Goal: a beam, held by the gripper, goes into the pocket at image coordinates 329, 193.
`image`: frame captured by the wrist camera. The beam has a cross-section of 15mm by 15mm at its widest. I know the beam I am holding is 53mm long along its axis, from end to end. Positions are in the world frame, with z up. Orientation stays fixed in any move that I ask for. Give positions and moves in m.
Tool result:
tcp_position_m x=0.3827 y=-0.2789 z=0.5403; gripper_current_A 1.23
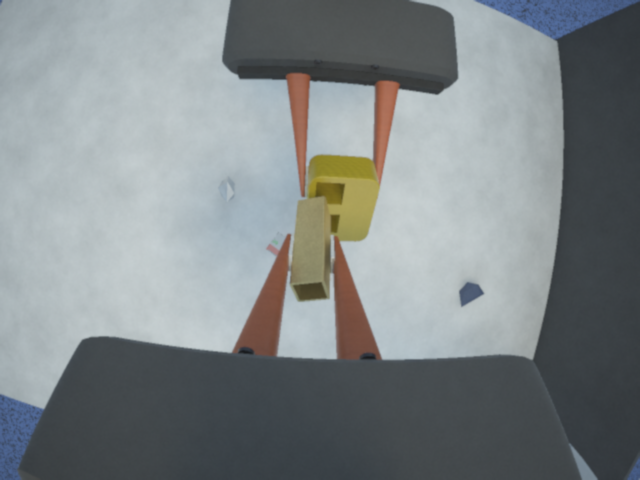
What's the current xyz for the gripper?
x=0.3827 y=-0.2789 z=0.5403
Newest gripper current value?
1.23 A
